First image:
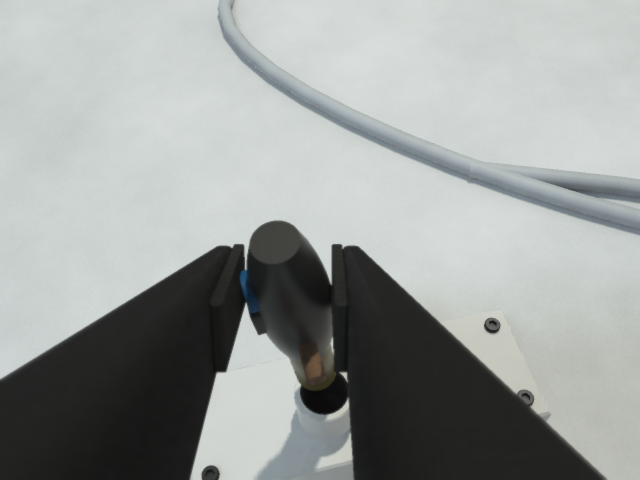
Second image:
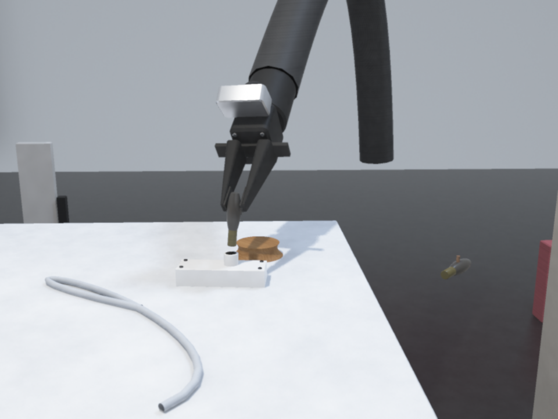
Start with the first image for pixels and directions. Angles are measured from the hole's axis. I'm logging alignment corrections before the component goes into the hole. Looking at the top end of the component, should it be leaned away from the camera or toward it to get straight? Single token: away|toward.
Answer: away

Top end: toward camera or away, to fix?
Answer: away

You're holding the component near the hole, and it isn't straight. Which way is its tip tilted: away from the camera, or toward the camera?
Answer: away

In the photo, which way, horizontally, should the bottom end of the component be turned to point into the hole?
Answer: Left

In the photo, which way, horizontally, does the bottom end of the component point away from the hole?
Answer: Right

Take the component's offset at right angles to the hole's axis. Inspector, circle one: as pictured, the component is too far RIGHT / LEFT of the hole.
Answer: Left

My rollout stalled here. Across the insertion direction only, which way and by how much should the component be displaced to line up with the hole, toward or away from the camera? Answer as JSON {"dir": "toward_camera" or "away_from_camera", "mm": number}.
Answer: {"dir": "toward_camera", "mm": 1}

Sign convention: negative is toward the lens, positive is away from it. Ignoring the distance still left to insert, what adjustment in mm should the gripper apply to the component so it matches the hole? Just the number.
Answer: -1
